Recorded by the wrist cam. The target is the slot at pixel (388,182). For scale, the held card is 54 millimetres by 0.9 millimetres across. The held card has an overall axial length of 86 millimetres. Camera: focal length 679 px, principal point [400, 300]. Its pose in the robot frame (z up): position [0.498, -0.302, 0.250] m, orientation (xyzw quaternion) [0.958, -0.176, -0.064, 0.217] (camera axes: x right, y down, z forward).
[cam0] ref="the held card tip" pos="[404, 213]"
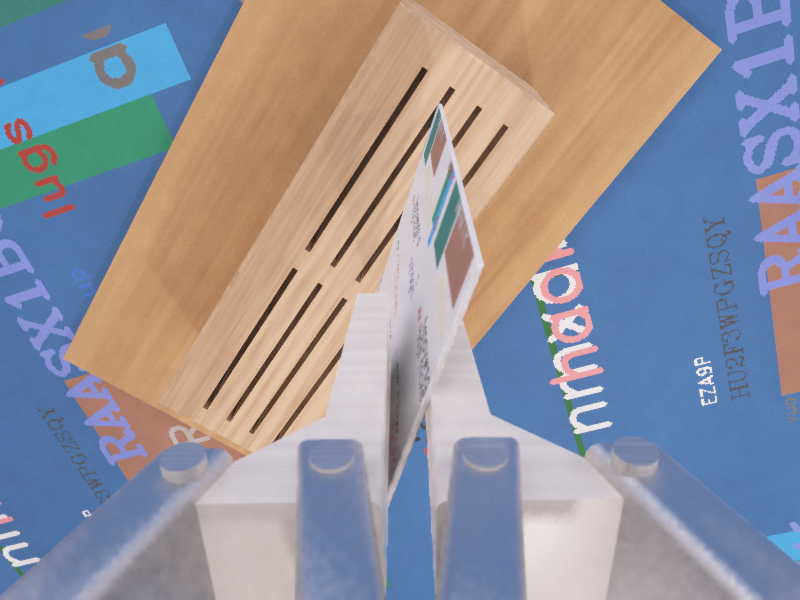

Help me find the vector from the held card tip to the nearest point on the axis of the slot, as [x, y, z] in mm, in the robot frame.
[-2.1, 6.2, 0.0]
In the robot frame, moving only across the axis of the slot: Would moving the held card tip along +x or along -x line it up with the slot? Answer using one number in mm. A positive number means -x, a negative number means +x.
2
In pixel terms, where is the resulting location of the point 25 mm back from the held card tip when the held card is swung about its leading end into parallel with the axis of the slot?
[399, 252]
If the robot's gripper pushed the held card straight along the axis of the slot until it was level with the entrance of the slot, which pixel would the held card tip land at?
[405, 202]
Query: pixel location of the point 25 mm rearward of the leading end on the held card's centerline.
[405, 255]
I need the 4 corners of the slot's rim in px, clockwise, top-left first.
[448, 89], [453, 92], [336, 265], [331, 262]
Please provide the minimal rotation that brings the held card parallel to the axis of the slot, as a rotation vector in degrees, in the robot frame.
[-2, -2, 0]
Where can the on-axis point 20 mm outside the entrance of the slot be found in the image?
[383, 208]
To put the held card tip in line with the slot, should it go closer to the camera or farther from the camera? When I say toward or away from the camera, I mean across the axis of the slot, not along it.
closer
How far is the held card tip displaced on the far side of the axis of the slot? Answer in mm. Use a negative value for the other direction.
4
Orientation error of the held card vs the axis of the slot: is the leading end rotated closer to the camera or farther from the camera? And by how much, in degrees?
1° closer
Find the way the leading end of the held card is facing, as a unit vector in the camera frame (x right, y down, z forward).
[0.00, -0.46, 0.89]
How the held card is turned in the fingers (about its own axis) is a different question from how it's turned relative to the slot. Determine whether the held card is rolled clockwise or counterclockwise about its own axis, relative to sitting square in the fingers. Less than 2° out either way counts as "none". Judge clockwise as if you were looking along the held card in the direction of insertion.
clockwise
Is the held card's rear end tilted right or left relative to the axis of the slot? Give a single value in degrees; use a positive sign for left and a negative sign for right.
-3
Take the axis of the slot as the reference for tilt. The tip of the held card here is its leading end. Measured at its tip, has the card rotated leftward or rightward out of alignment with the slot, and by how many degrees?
Leftward, 3°
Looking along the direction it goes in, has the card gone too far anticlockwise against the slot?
Yes
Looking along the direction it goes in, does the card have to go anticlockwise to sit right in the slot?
No
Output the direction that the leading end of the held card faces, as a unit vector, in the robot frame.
[-0.03, 0.04, -1.00]
